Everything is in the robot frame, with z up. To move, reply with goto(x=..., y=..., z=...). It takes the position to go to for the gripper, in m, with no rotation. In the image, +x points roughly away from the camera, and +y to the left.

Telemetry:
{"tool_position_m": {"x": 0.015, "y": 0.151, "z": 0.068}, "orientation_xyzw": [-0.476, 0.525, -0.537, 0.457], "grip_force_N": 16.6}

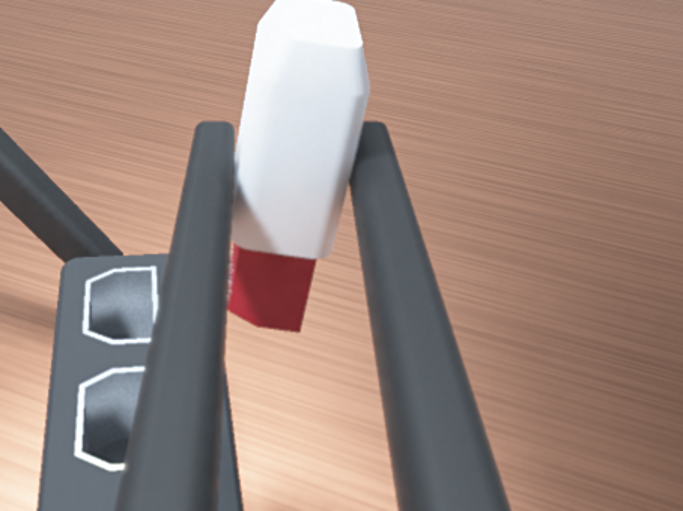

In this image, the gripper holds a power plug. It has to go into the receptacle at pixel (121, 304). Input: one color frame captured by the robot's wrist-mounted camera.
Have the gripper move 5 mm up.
goto(x=0.015, y=0.151, z=0.073)
